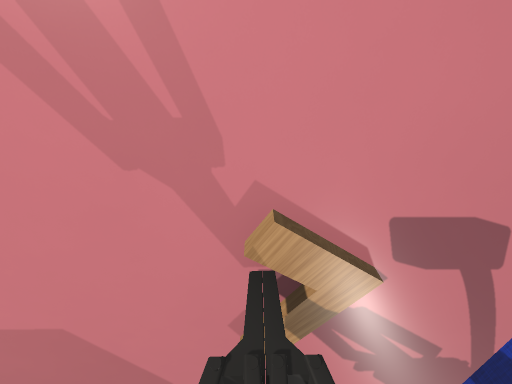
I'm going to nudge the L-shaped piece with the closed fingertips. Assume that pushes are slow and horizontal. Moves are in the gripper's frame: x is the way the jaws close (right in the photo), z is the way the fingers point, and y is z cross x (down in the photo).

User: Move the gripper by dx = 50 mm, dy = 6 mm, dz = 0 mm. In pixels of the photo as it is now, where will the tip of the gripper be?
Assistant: [342, 281]

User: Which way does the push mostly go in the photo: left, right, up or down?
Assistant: right

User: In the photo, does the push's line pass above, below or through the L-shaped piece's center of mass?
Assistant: Above it

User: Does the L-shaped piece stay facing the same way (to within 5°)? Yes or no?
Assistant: No
